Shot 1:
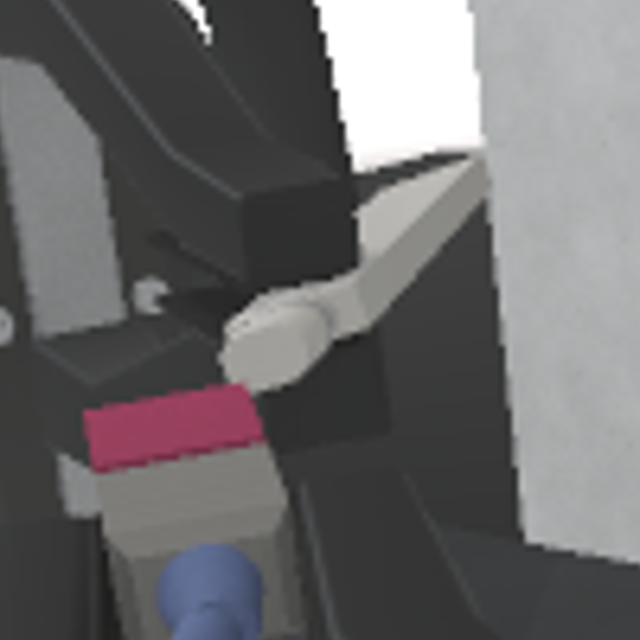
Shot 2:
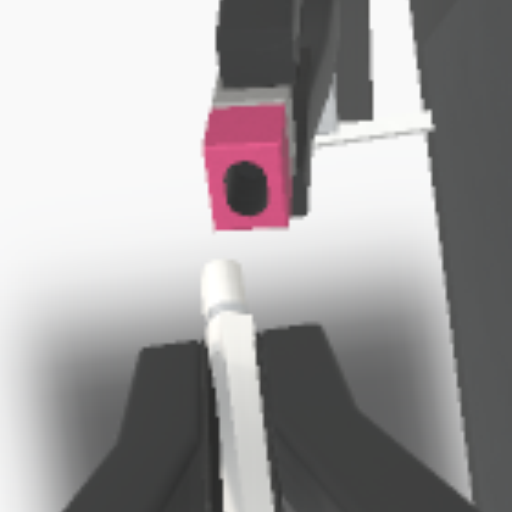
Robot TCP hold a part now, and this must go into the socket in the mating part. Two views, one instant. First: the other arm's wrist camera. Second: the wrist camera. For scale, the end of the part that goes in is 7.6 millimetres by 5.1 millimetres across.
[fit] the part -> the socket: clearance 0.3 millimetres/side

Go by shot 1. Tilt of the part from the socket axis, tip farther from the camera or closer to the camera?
closer
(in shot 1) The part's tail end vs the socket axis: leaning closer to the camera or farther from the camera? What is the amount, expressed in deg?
farther, 12.0°
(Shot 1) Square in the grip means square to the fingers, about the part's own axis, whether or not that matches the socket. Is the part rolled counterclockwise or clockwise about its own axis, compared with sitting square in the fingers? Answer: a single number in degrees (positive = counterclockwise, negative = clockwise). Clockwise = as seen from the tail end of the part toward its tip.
-14.4
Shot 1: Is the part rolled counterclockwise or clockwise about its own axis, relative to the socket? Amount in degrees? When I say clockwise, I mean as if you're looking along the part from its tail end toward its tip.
clockwise, 14.6°
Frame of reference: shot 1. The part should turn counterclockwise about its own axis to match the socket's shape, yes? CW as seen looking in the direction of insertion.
yes
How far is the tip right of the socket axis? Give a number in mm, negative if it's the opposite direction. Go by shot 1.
9.1
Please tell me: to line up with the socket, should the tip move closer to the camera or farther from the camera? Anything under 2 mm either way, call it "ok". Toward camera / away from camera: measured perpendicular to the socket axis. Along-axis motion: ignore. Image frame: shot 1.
farther
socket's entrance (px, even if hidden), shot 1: (174, 453)
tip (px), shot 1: (264, 358)
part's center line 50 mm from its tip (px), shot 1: (393, 231)
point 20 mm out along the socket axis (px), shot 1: (150, 362)
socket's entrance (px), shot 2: (246, 189)
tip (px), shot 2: (220, 275)
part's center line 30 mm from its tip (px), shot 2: (246, 484)
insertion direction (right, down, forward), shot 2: [0.06, -0.64, 0.76]
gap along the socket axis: 6.6 mm
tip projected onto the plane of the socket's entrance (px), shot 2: (225, 247)
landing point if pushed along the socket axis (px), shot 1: (276, 388)
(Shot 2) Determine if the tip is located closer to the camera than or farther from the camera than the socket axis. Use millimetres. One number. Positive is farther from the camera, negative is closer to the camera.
9.3
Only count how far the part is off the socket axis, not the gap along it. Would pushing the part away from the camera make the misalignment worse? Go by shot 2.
Yes
